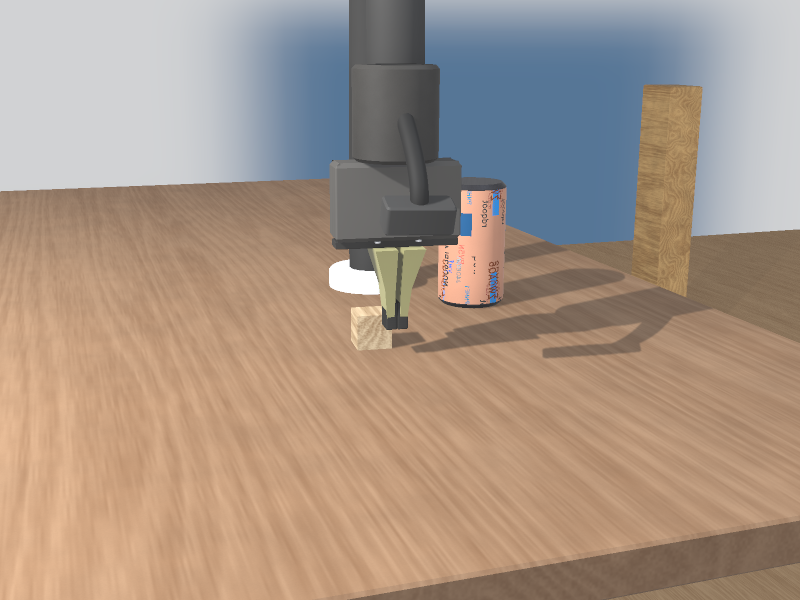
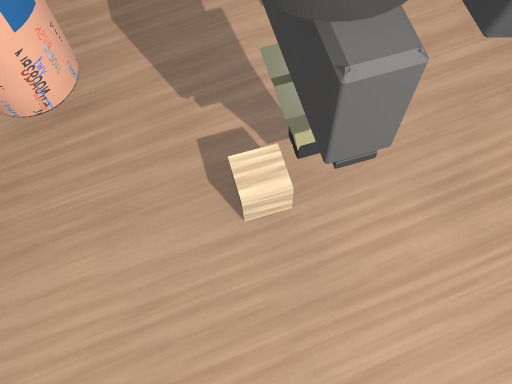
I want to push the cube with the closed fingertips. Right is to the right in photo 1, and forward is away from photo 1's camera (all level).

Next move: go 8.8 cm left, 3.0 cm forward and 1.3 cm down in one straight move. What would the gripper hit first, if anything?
The cube
